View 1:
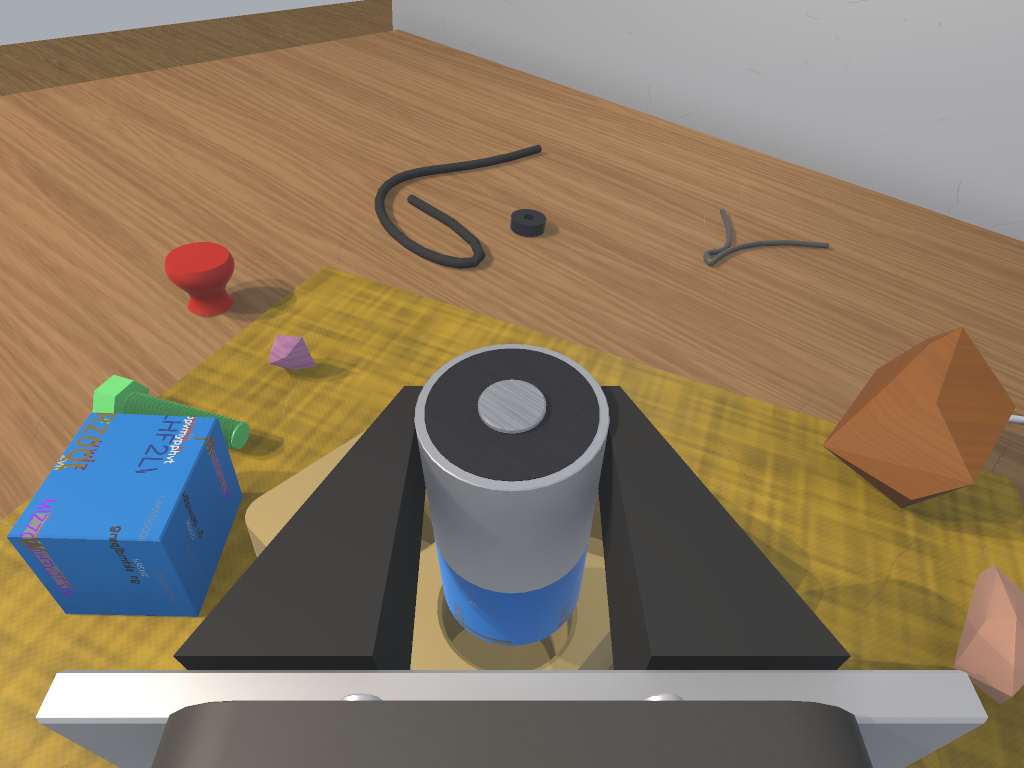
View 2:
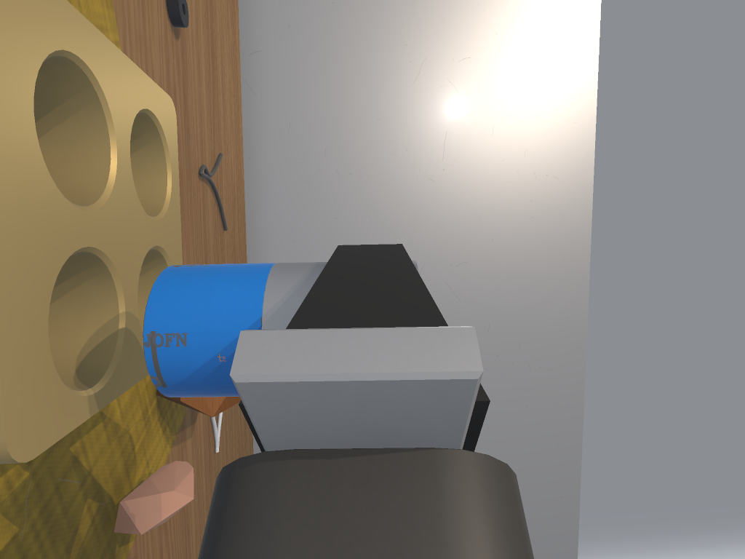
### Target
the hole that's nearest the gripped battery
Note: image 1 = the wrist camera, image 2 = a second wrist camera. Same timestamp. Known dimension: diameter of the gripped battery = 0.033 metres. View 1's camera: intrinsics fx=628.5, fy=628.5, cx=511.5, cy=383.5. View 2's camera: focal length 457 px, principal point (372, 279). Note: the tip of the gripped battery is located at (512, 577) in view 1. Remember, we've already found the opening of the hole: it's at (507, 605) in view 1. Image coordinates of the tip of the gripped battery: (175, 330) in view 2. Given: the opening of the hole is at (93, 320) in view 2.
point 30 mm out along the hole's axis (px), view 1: (518, 541)
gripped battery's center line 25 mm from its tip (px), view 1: (512, 521)
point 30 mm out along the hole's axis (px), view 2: (213, 317)
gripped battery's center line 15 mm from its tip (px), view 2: (234, 329)
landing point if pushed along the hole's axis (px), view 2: (85, 332)
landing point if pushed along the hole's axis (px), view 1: (504, 621)

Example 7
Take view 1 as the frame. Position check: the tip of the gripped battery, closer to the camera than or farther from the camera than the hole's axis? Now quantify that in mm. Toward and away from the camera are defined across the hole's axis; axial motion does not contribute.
4.5 mm closer

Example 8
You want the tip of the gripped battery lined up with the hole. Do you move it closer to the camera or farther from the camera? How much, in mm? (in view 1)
4.5 mm farther

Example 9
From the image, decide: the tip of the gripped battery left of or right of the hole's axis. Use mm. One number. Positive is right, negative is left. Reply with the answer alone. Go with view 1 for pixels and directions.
-0.1

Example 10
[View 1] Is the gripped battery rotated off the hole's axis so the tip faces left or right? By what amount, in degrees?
4° right

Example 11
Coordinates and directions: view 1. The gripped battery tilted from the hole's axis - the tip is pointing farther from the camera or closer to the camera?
farther

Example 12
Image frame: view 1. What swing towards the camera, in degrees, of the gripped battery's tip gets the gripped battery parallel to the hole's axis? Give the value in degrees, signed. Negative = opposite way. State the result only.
5
